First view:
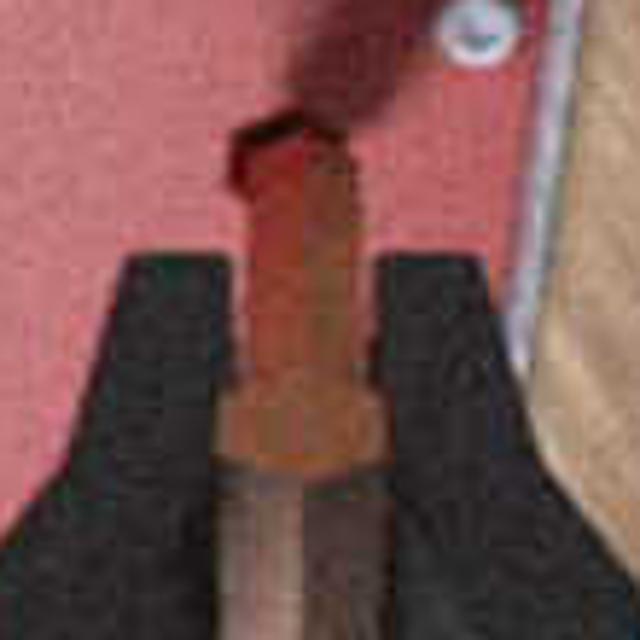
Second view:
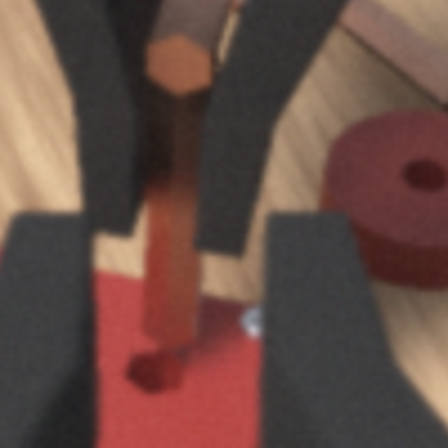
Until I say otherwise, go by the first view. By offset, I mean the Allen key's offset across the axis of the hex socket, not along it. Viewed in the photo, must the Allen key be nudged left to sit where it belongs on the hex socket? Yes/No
Yes

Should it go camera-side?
No.
